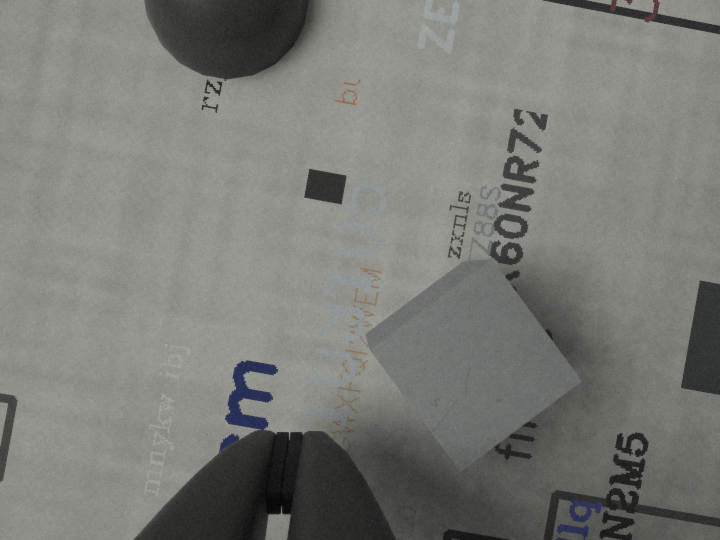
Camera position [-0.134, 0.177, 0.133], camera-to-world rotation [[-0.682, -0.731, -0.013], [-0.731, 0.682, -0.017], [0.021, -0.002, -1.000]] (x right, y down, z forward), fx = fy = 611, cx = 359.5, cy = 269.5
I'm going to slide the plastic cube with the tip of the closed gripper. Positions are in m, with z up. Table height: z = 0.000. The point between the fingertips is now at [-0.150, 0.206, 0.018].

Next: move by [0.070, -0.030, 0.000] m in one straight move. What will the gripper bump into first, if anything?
Nothing

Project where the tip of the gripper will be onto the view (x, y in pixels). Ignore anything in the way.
[149, 52]

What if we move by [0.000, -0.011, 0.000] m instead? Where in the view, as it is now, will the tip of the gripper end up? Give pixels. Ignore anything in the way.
[331, 401]

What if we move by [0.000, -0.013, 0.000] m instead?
[340, 393]
